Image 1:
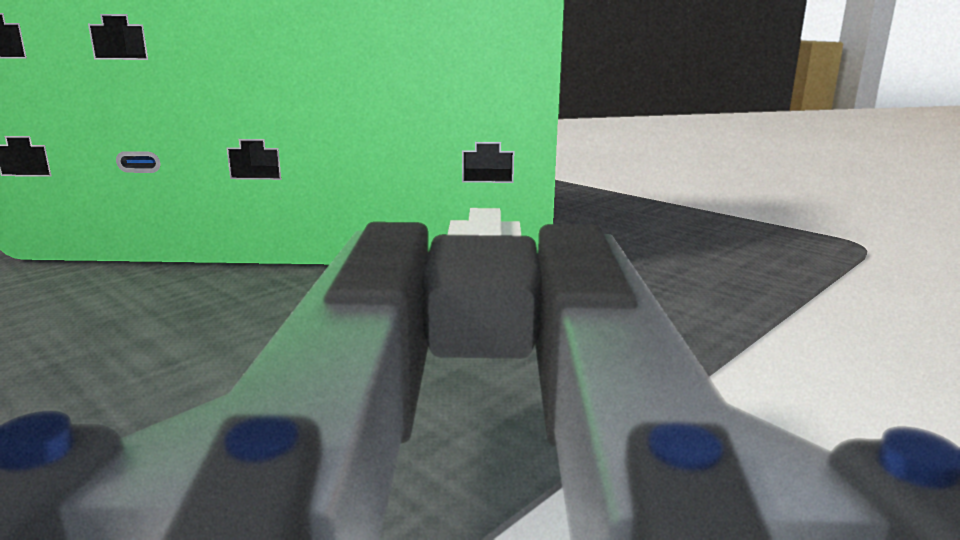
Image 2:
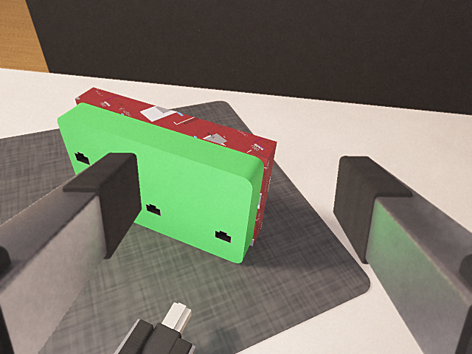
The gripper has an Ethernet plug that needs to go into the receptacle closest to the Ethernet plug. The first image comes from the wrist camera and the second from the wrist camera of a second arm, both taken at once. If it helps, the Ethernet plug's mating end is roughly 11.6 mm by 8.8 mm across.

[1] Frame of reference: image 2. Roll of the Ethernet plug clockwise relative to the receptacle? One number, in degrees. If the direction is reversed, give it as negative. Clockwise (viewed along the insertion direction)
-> 0.0
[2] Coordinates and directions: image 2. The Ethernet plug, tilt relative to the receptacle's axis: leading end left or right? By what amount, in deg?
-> 0.1° right
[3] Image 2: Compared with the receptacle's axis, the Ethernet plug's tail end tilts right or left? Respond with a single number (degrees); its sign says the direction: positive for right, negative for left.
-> -0.1
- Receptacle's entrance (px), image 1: (487, 166)
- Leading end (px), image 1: (484, 239)
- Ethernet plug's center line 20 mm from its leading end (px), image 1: (482, 281)
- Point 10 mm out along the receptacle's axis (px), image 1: (487, 175)
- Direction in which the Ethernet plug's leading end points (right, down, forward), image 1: [0.02, -0.35, 0.94]
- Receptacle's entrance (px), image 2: (222, 236)
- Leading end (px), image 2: (183, 308)
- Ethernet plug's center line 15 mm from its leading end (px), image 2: (170, 331)
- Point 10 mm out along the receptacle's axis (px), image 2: (217, 247)
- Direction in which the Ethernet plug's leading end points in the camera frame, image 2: [0.39, -0.61, 0.69]
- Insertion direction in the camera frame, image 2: [0.38, -0.61, 0.69]
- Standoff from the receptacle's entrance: 58.8 mm
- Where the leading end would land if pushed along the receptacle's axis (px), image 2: (222, 237)
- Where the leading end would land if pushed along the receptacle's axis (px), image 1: (487, 167)
